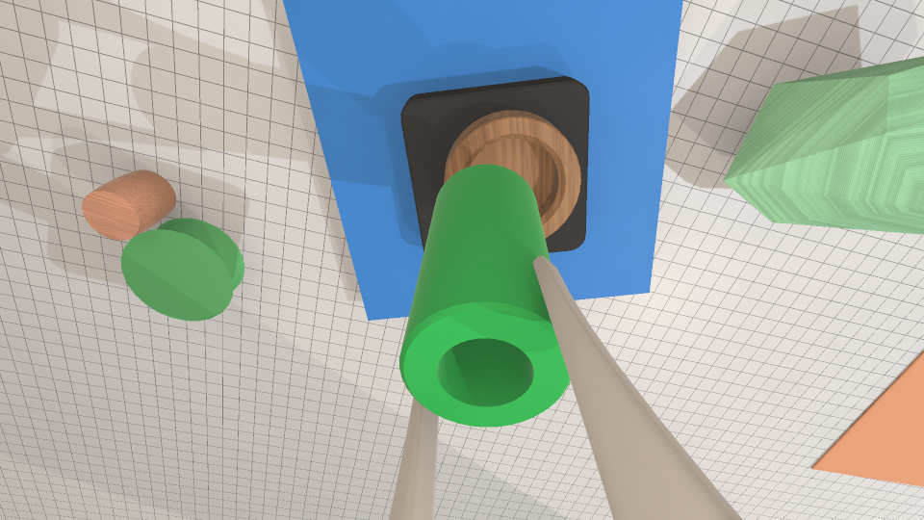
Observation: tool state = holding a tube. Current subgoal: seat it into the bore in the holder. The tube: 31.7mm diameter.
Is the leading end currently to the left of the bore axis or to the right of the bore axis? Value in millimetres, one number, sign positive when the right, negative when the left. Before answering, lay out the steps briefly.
Leading end at x=485, y=213, bore at x=512, y=187
Gap along the axis ≈ 20.6 mm
Pushed straight in, it lands at x=482, y=190
Its miss has a component of 30.0 px to the left
Scale that way ≈ 2.89 px/mm
Offset = 30.0 / 2.89 = 10.4 mm
Final answer: -10.4

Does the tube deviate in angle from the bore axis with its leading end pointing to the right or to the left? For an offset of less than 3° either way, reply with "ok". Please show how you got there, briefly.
Leading end at x=485, y=213
50 mm back along its center line: x=485, y=317
If it were straight, that would be at x=500, y=306
The difference has a component of 17.3 px to the left
At about 4.74 px/mm, that's 17.3 / 4.74 = 3.6 mm
Its back end leans asin(3.6 / 50) = 4° that way, so its leading end points to the right
Final answer: right
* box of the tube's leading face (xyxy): [434, 164, 537, 257]
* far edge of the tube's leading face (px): x=497, y=256
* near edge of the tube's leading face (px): x=472, y=165
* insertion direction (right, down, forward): [-0.01, -0.49, 0.87]
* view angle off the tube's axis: 26°
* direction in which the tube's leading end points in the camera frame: [0.05, -0.54, 0.84]
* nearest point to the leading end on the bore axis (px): x=520, y=210
